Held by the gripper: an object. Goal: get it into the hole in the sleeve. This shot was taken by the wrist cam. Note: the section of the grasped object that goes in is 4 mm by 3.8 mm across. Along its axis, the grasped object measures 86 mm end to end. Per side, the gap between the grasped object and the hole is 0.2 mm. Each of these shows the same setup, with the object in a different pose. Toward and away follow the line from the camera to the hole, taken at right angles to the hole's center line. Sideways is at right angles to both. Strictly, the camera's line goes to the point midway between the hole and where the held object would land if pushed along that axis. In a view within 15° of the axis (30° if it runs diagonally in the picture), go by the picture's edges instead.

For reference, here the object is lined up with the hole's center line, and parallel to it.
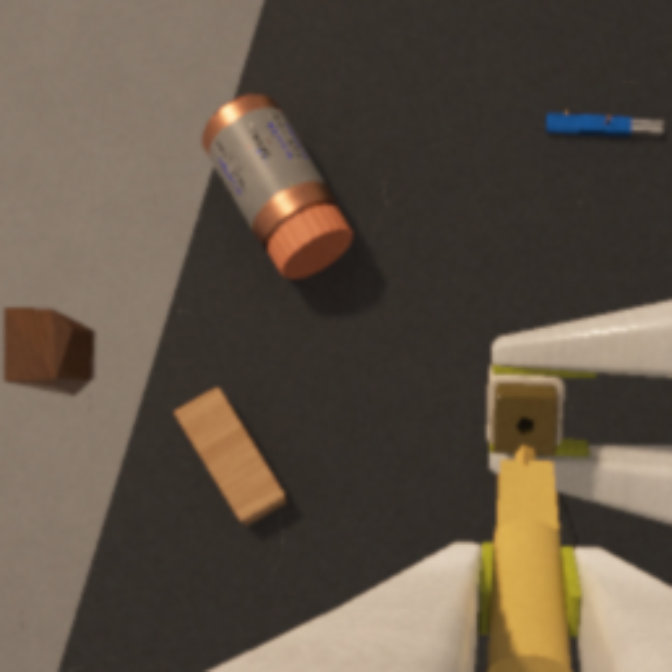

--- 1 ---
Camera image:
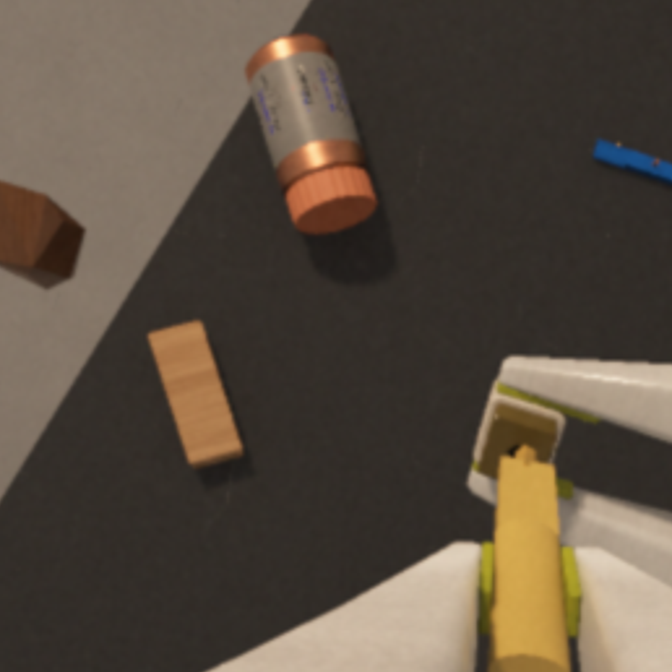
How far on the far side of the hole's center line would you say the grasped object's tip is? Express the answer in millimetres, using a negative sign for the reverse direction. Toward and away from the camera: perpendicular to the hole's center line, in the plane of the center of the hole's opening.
-2.2

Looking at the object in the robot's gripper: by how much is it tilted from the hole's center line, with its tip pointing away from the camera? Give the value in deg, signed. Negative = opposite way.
0

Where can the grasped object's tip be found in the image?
(525, 454)

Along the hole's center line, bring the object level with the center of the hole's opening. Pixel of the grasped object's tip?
(526, 445)

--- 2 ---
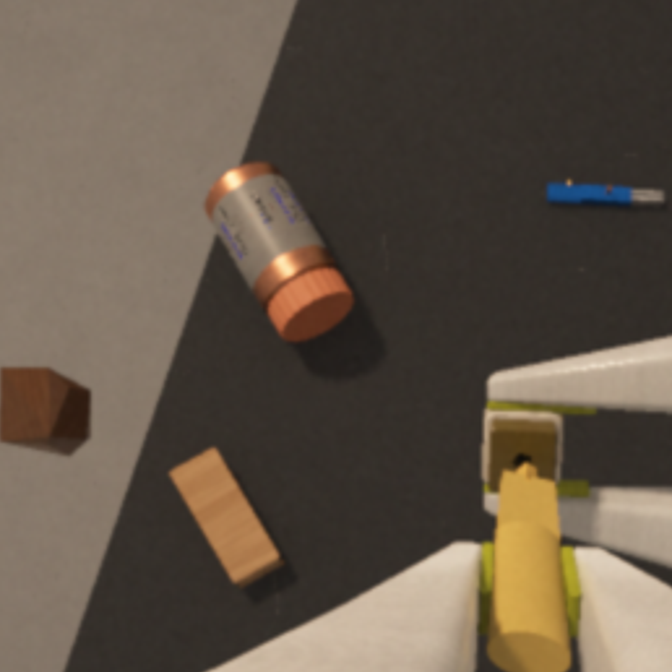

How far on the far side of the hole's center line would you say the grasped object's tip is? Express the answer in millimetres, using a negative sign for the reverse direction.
1.0

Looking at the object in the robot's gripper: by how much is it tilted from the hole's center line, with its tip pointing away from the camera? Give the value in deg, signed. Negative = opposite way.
0

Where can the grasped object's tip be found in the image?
(527, 472)

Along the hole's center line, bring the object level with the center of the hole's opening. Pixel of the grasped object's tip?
(527, 466)

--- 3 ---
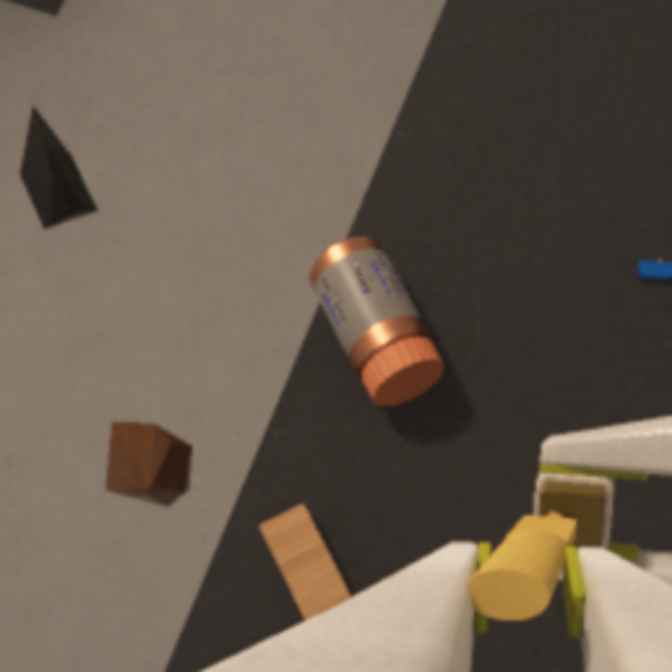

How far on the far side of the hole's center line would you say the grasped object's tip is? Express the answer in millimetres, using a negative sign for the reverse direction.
-0.9

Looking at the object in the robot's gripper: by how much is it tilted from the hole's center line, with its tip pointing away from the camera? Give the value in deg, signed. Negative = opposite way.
8

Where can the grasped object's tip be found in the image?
(553, 520)

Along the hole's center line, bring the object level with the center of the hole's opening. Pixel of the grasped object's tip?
(555, 515)

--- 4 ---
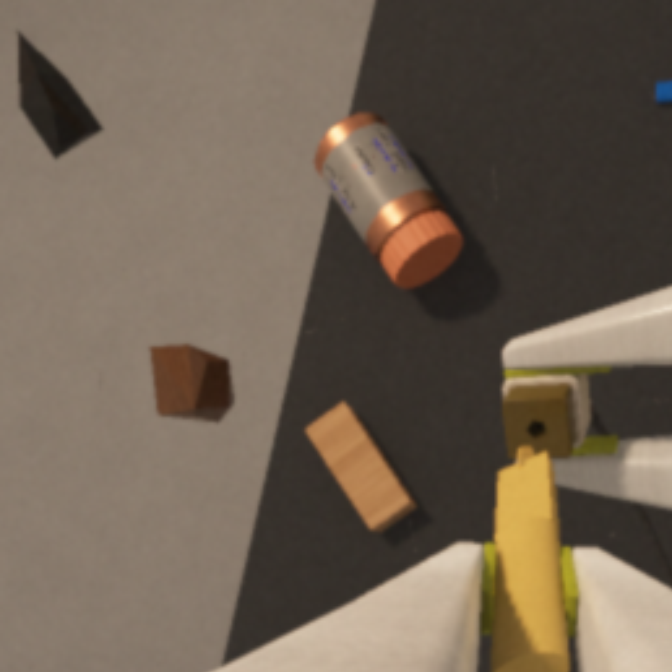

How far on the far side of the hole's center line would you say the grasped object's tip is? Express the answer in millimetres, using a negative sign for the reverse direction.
1.1

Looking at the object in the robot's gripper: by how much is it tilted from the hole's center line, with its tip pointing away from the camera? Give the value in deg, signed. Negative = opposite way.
5

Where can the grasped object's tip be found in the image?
(525, 454)

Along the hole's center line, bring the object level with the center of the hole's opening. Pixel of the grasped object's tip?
(535, 433)

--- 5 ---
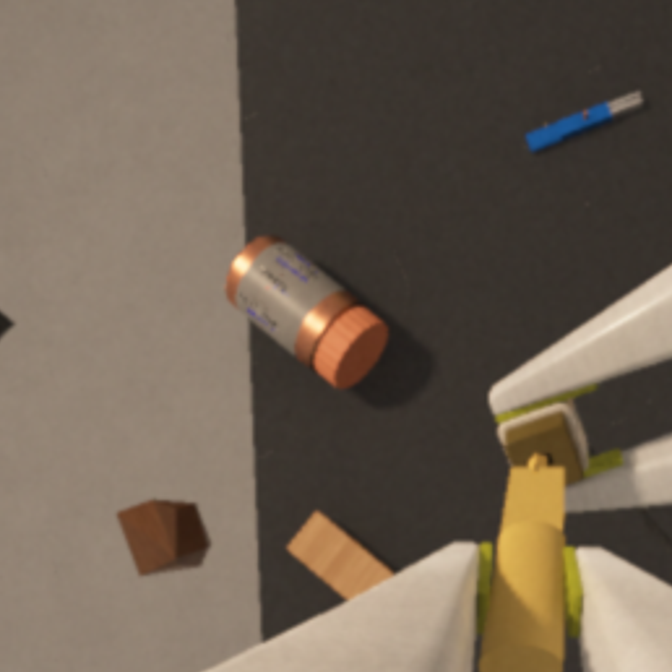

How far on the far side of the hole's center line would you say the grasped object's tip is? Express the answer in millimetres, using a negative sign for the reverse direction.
-3.5

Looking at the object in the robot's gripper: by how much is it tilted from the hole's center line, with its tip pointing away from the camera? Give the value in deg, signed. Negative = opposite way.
1

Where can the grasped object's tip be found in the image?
(538, 462)

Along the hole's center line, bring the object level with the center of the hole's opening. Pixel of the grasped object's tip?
(538, 446)

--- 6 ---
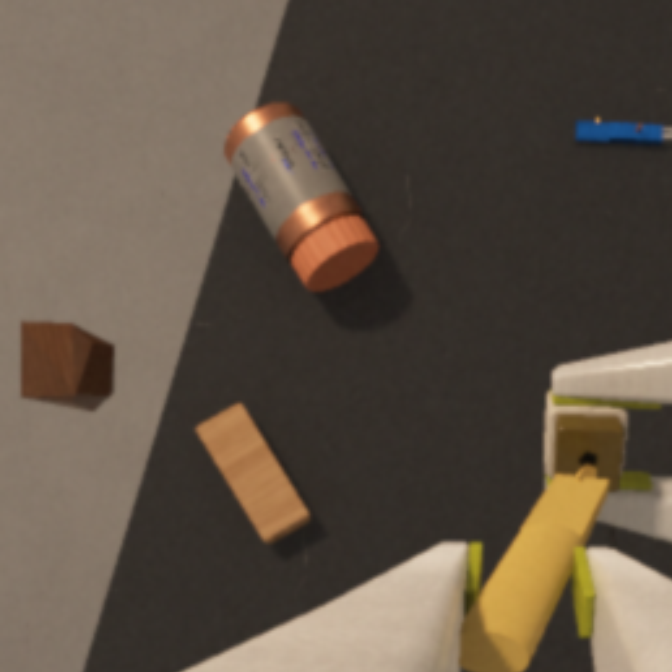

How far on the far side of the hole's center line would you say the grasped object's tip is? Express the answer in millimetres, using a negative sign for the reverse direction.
1.0

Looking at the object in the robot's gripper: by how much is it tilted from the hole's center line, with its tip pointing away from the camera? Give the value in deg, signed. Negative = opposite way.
7

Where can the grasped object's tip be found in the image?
(588, 473)

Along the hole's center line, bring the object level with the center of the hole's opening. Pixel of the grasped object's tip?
(587, 465)
